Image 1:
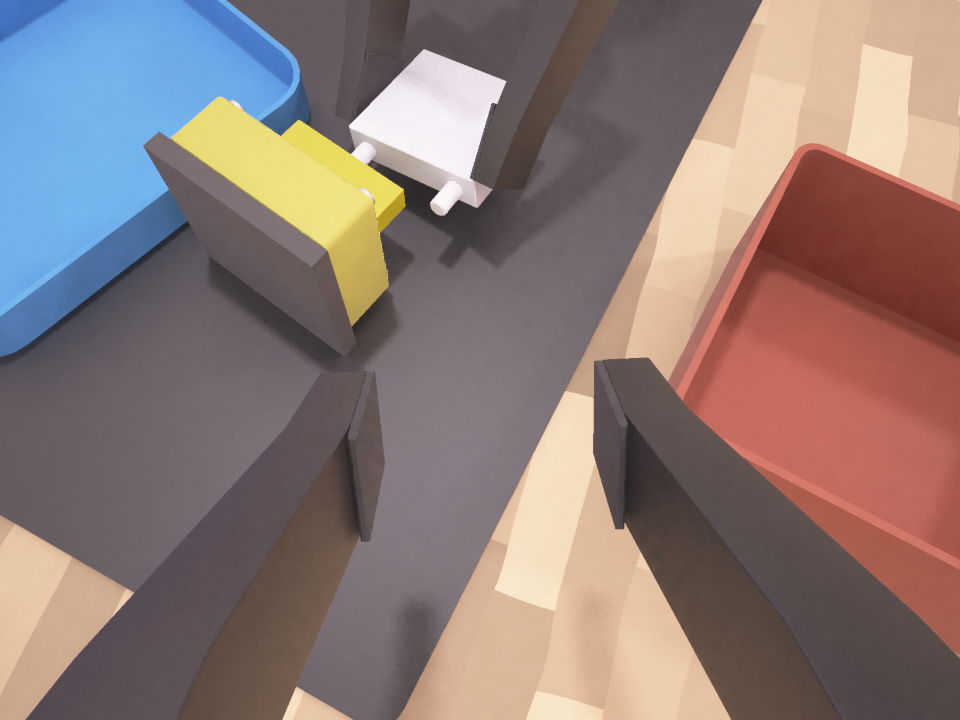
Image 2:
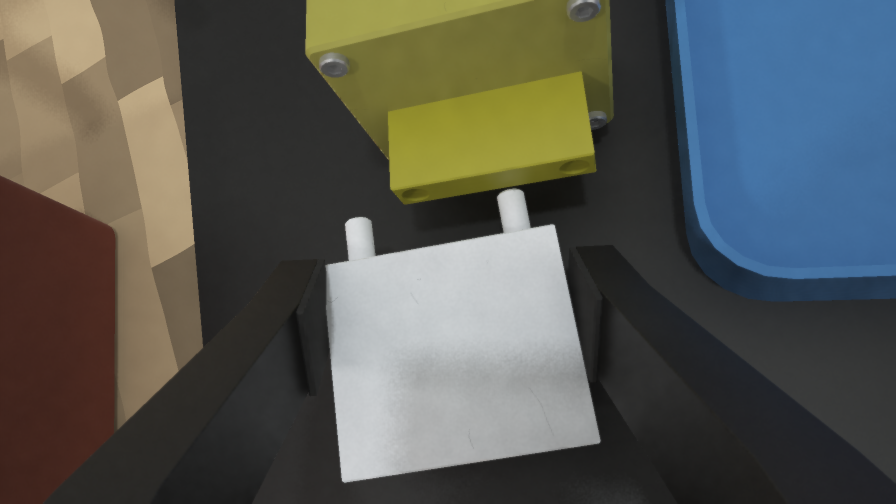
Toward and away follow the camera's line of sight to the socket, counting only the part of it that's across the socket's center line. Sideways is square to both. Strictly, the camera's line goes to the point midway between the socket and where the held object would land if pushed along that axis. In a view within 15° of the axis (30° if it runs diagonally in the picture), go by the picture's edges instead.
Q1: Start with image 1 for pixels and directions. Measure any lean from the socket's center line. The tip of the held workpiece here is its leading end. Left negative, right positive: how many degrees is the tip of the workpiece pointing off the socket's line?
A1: 2°
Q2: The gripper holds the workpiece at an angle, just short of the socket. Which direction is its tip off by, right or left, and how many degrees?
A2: Right, 2 degrees
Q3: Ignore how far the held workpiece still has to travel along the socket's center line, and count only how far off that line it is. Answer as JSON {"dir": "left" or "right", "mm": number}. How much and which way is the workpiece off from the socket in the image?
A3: {"dir": "right", "mm": 16.7}
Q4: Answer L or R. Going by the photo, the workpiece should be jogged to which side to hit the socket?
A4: L
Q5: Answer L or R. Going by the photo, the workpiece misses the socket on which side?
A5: R
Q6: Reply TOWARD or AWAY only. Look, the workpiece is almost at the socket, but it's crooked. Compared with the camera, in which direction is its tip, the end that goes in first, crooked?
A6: TOWARD
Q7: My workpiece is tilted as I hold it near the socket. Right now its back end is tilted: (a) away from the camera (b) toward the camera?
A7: a
